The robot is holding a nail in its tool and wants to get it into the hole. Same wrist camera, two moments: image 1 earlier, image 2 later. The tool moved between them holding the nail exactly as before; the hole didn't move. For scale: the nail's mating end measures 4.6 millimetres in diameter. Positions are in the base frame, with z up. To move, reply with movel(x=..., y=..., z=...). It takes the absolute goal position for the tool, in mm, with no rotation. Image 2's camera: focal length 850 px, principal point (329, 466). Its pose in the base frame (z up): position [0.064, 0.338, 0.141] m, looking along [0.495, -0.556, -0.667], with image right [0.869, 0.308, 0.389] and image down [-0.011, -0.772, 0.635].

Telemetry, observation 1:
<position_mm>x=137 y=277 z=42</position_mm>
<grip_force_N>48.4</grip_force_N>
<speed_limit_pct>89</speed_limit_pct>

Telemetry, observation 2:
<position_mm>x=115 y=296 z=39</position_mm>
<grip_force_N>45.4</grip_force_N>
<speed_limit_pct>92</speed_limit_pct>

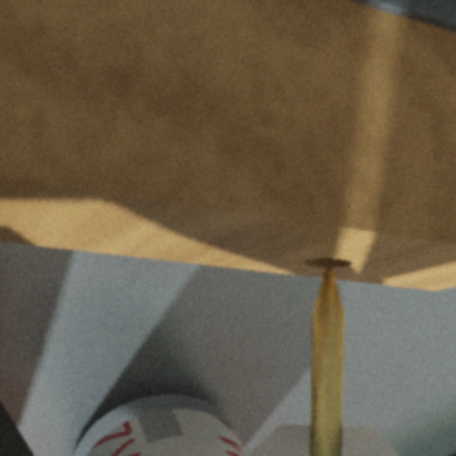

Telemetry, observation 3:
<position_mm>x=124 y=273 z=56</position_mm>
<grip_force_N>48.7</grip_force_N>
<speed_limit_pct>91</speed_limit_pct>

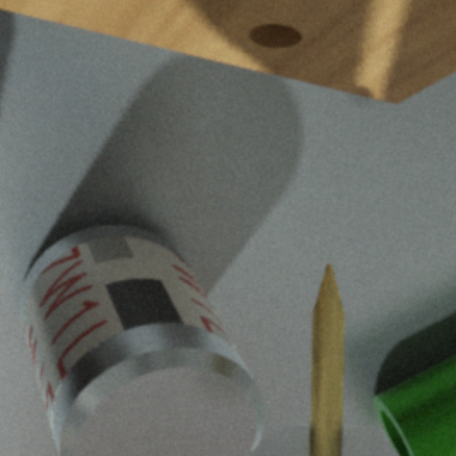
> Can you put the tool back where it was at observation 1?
movel(x=137, y=277, z=42)
